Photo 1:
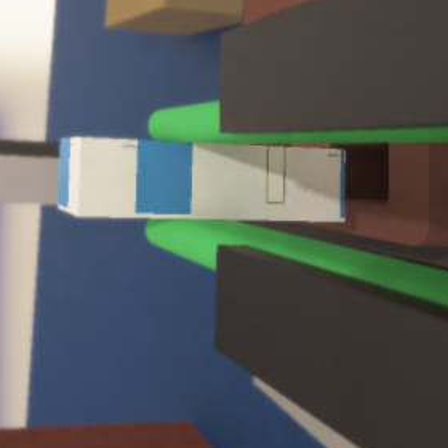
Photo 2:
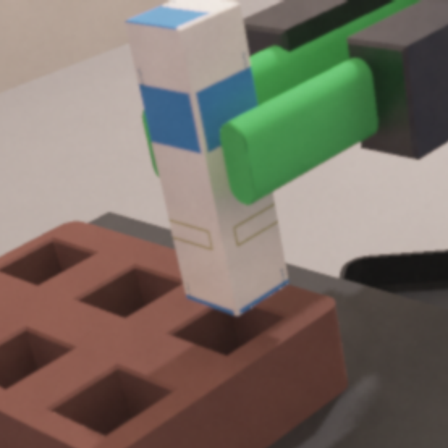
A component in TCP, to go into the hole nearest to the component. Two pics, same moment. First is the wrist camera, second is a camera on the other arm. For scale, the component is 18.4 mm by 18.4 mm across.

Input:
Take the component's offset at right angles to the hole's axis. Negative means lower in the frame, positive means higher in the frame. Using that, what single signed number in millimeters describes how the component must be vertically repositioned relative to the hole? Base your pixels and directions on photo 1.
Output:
+6.1 mm
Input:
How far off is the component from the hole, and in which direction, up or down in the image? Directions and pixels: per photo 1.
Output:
6.1 mm down
